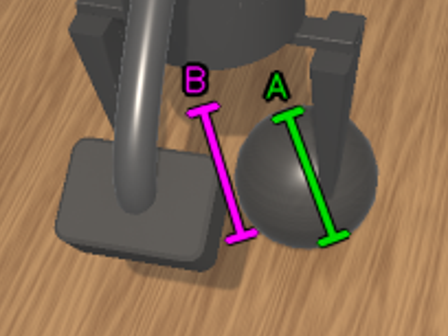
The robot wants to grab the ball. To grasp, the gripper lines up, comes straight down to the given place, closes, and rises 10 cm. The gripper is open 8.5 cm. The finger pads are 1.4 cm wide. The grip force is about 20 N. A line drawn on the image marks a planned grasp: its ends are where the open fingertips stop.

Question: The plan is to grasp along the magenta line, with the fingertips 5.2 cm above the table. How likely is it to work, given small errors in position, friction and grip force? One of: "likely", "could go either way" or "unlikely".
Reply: unlikely
